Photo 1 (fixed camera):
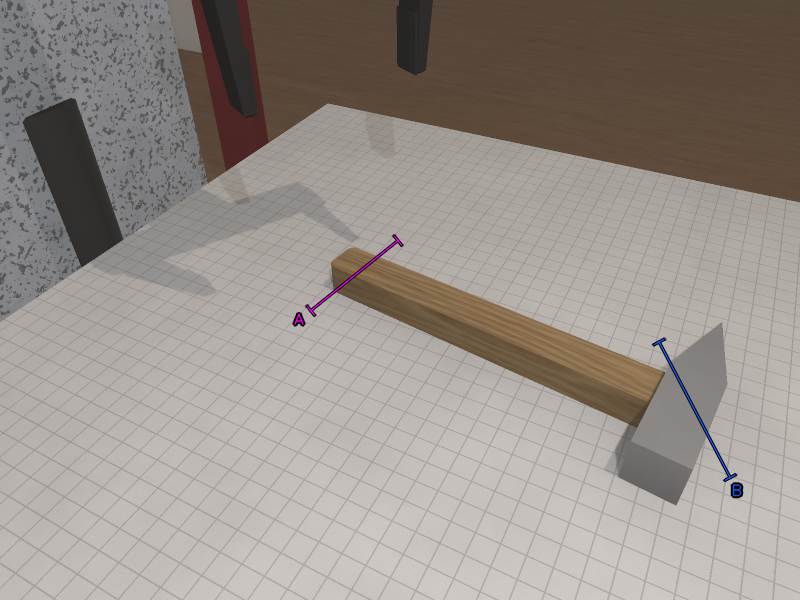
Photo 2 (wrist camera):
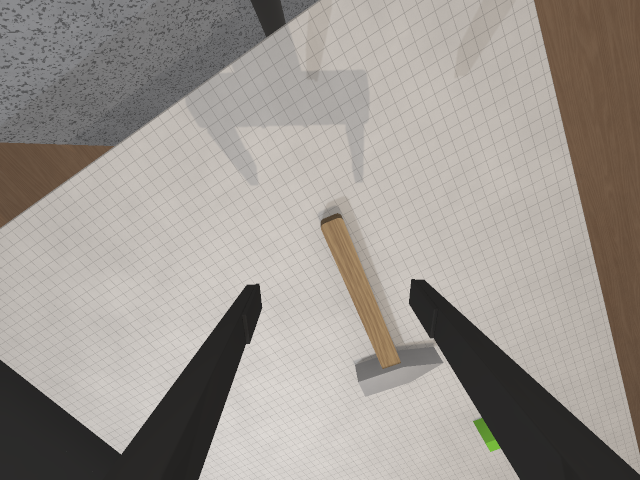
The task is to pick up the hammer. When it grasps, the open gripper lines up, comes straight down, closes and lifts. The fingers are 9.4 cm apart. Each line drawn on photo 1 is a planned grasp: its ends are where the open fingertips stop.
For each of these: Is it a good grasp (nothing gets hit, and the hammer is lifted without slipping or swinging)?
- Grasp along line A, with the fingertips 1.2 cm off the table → No.
